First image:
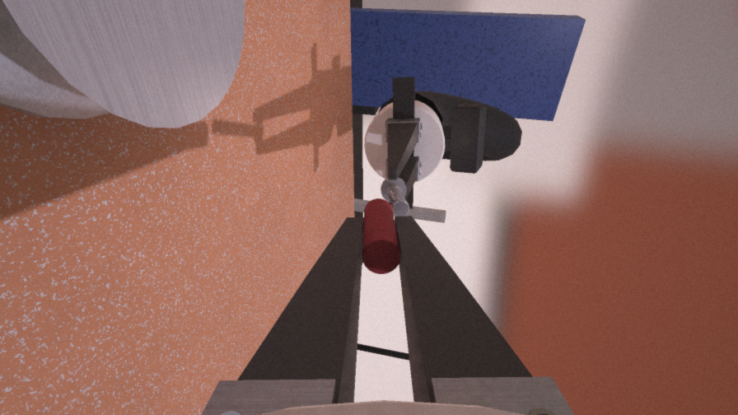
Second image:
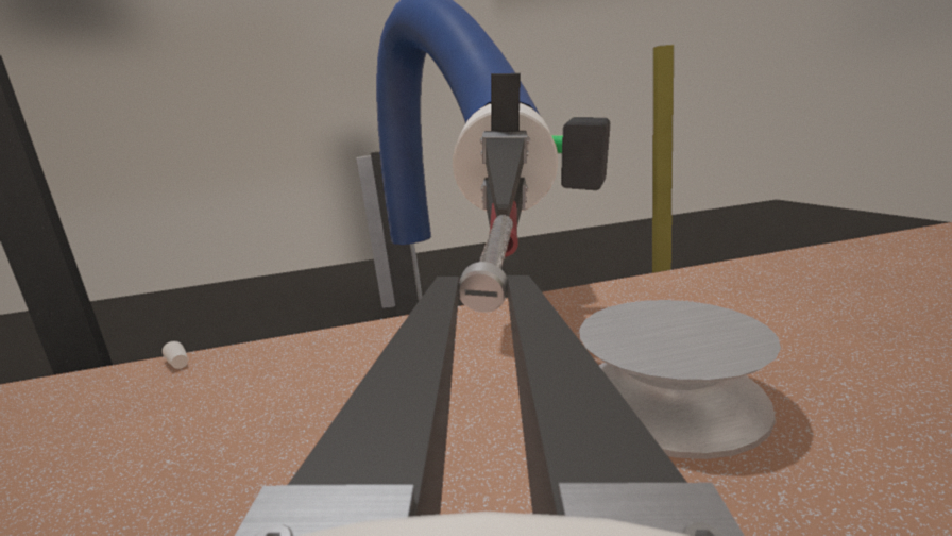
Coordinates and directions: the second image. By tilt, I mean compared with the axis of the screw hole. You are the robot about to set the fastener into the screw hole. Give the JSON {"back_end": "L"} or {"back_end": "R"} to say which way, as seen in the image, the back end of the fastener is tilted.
{"back_end": "L"}
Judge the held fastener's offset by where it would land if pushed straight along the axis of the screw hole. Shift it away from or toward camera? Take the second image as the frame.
Away
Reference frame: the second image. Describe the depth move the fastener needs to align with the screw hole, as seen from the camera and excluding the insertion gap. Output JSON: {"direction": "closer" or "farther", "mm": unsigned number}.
{"direction": "farther", "mm": 10.4}
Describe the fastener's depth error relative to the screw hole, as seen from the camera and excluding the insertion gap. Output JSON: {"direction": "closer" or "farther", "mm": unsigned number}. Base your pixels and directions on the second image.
{"direction": "closer", "mm": 10.4}
